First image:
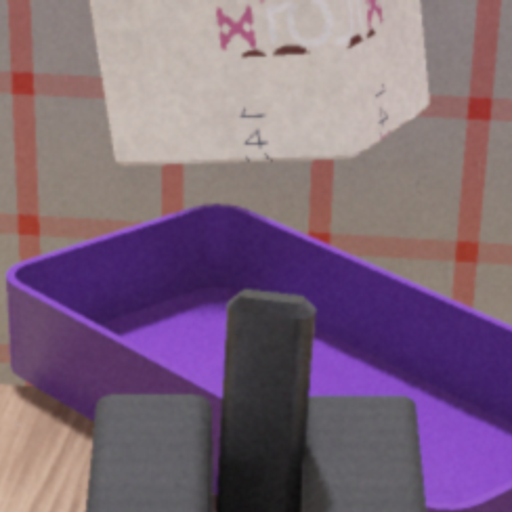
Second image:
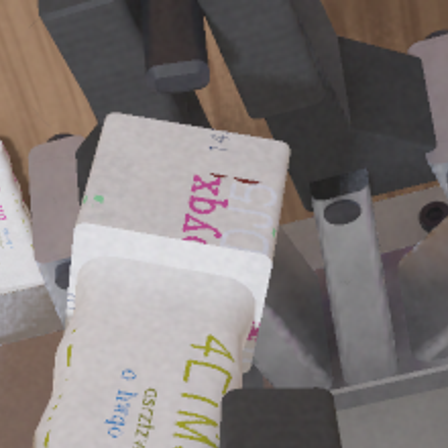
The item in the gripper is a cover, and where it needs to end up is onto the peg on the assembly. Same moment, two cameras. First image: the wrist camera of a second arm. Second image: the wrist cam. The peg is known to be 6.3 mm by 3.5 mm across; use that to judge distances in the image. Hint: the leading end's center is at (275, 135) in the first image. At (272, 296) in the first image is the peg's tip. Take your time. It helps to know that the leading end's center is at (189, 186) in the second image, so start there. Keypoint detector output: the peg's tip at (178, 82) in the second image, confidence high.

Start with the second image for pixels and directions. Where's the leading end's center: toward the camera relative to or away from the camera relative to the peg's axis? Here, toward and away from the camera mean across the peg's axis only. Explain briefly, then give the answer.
The second image: leading end at (189, 186), peg at (178, 82)
The first image: leading end at (275, 135), peg at (272, 296)
Let g be the gap along the axis, d the offset away from the second image's camera, and s the offset to the right in the second image
s ≈ 0.2 mm
In the second image it looks 9.8 mm out along the axis: 0.56 g + 0.83 d = 9.8
In the first image it looks 10.7 mm out along the axis: 0.95 g - 0.32 d - 0.07 s = 10.7
Solving: g = 12.4 mm, d = 3.4 mm
Answer: Away

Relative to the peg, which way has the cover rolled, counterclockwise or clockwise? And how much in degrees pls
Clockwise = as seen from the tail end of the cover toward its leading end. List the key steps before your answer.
Across its leading end, its midline runs from (99, 171) to (279, 202)
Matched to the peg, that would run from (100, 188) to (280, 185)
So it's rolled about 14° clockwise
Answer: 14° clockwise
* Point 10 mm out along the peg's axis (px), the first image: (281, 159)
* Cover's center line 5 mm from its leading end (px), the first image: (265, 61)
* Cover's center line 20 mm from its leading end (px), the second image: (158, 327)
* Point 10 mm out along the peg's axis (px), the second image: (183, 142)
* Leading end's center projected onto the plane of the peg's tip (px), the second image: (182, 110)
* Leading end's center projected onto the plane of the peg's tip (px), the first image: (264, 311)

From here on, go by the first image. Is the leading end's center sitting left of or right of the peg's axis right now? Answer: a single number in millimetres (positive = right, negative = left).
-0.5
